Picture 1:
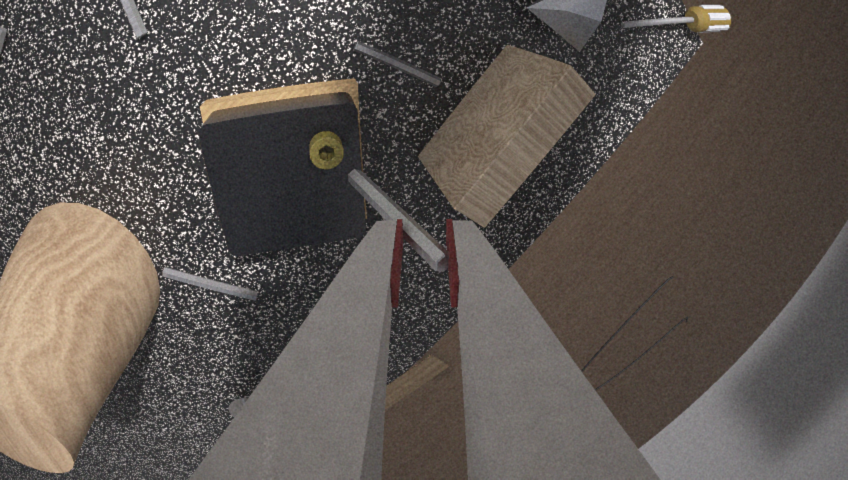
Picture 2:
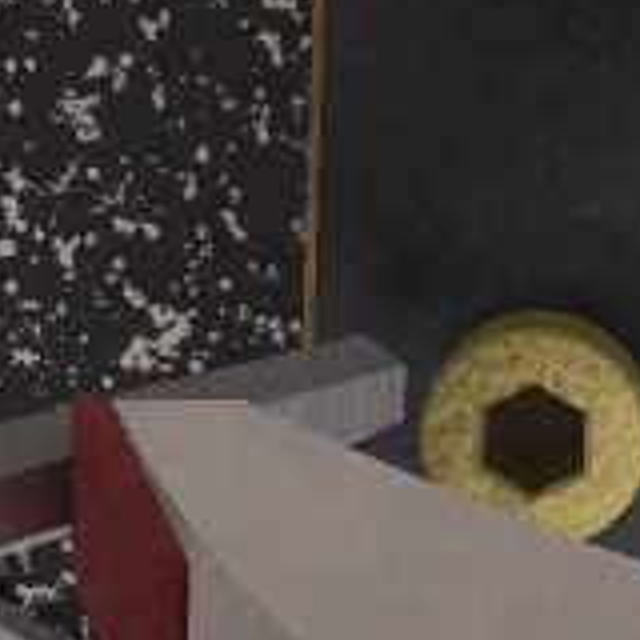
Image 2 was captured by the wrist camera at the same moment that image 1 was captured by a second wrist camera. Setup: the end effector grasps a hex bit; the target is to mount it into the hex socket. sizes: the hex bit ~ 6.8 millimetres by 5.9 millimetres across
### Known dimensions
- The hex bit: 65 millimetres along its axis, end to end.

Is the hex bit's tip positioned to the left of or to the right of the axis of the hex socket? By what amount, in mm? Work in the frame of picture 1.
right, 9.3 mm
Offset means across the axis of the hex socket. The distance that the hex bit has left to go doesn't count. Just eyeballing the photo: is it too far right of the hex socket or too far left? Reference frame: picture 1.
It's too far right.
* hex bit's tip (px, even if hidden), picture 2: [362, 387]
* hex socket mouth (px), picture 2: [533, 440]
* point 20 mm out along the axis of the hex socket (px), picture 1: [329, 172]
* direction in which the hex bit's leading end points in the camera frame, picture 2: [0.53, -0.10, 0.84]
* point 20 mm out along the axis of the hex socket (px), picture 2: [519, 498]
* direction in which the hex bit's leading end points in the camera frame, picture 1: [-0.53, -0.51, 0.68]
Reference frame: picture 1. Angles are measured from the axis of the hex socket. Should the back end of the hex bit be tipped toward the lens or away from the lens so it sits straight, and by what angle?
Toward the lens, 4°
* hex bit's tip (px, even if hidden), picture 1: [354, 175]
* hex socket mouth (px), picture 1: [326, 153]
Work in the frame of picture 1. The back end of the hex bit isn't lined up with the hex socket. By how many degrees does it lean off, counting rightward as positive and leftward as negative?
+16°
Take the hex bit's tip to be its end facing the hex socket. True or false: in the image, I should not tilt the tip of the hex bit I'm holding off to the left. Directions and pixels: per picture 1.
True
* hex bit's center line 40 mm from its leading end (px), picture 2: [74, 468]
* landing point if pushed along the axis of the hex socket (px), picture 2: [383, 352]
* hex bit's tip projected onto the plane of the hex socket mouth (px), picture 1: [350, 162]
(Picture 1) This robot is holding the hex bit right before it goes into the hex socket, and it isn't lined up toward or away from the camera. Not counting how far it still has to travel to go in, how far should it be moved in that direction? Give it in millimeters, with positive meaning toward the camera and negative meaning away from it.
+6.6 mm
